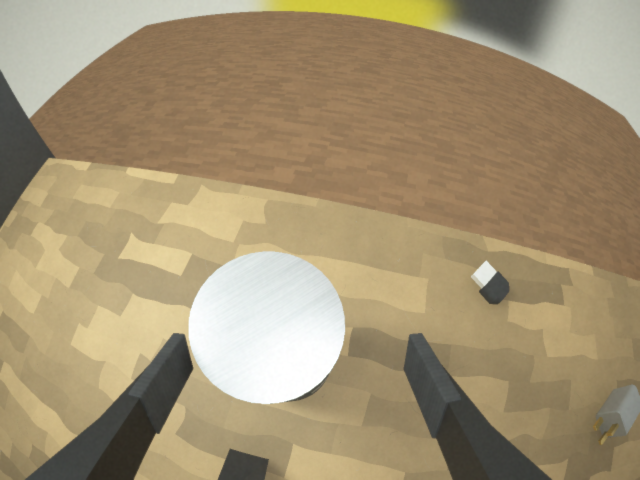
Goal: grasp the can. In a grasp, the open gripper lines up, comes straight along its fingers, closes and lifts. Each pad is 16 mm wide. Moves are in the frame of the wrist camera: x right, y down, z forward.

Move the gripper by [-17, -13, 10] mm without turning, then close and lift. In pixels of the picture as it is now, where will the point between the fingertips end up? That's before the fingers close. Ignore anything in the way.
[257, 319]

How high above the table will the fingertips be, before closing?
114 mm

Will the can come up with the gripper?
Yes
